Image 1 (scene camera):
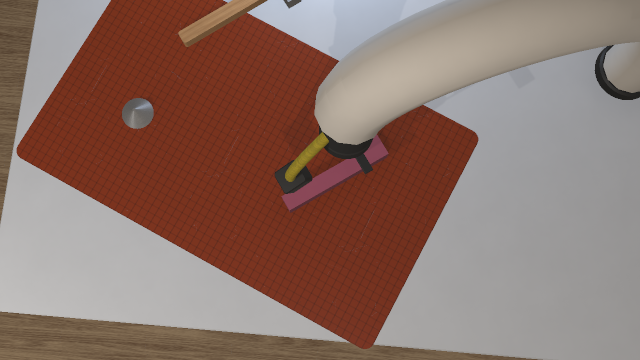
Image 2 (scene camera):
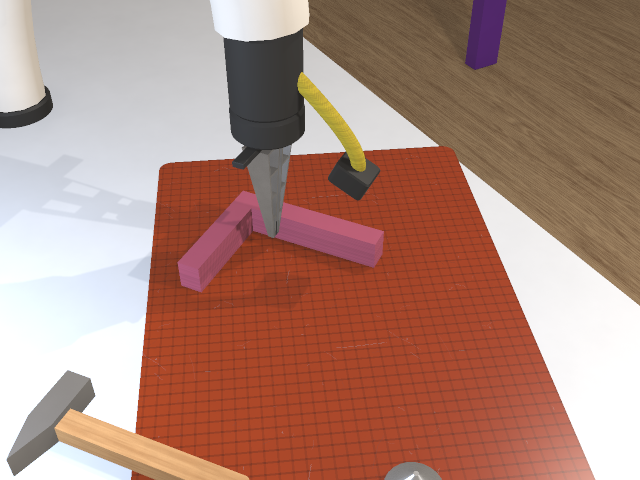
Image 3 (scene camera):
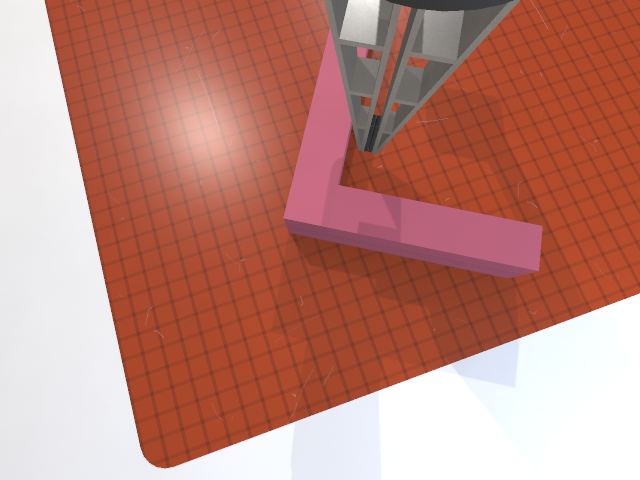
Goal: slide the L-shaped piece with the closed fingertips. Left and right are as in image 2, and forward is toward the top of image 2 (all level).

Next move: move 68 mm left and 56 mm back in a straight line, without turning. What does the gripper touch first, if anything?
The L-shaped piece
